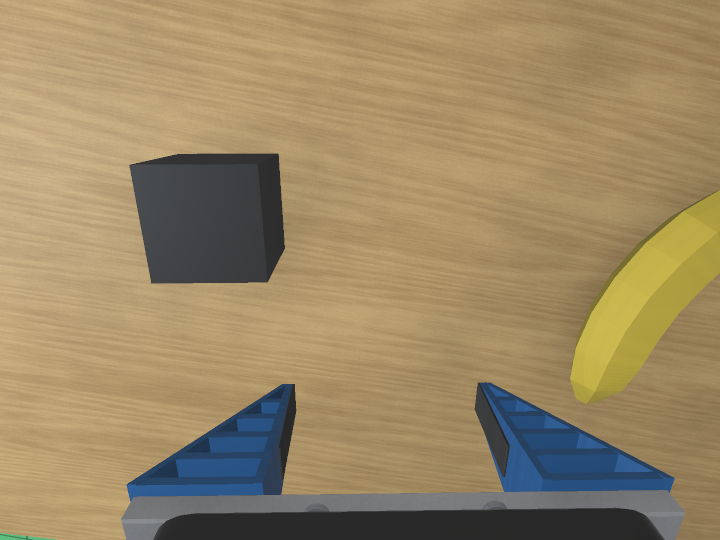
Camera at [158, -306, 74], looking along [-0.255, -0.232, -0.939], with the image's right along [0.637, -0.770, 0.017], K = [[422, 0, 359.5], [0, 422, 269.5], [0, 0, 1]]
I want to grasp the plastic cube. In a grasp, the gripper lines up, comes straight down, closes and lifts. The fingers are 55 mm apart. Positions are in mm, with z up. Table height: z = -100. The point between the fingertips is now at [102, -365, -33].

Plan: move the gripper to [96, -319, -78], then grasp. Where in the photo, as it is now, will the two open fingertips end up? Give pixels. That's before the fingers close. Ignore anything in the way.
[204, 271] and [347, 271]

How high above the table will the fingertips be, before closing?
22 mm

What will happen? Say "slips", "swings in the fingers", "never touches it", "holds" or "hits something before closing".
hits something before closing
